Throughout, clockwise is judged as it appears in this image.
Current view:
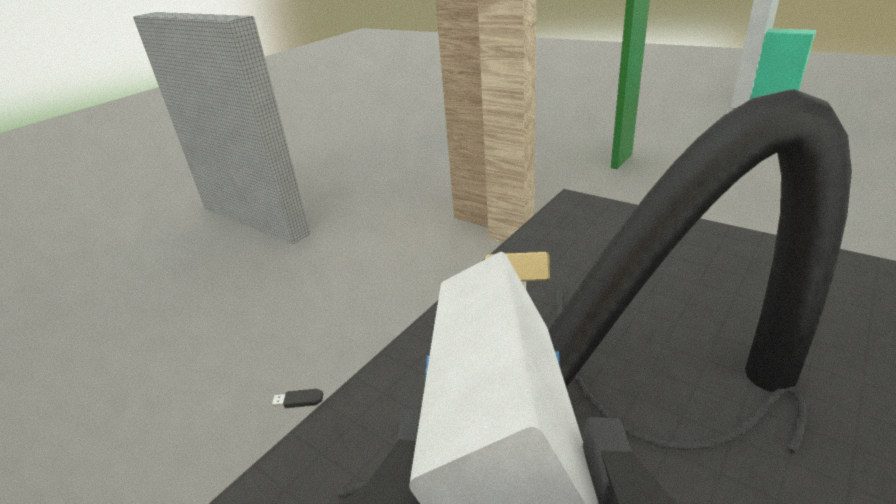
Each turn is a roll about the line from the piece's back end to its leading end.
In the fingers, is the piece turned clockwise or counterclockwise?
Counterclockwise
